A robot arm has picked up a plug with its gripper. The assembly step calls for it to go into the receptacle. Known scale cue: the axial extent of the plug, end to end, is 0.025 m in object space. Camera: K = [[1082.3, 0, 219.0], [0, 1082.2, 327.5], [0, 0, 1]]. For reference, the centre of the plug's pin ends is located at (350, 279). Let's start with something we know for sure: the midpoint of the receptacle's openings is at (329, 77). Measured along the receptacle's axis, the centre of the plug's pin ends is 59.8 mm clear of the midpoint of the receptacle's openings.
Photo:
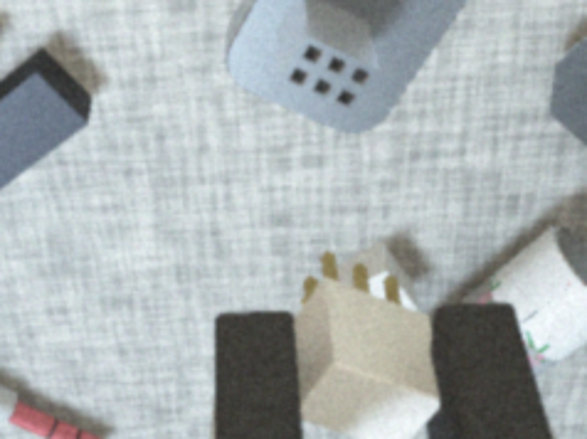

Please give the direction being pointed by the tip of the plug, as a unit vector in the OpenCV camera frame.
[0.00, -0.69, 0.72]
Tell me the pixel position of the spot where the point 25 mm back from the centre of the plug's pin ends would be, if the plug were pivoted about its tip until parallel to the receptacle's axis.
(369, 406)
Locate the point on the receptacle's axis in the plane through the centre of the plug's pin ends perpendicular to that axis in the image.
(363, 285)
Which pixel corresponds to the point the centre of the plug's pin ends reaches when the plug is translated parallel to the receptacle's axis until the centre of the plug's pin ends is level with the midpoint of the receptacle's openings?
(318, 72)
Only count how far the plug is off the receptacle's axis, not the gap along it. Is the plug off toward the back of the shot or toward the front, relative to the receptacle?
Toward the front
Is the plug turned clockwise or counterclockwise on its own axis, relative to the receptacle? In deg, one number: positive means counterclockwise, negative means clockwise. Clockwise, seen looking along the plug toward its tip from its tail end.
1
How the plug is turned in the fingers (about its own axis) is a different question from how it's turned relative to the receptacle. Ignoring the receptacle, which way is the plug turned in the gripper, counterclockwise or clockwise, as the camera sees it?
It's turned clockwise in the gripper.
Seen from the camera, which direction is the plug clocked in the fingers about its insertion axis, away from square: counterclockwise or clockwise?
clockwise
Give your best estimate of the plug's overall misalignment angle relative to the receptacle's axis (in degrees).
1 degree
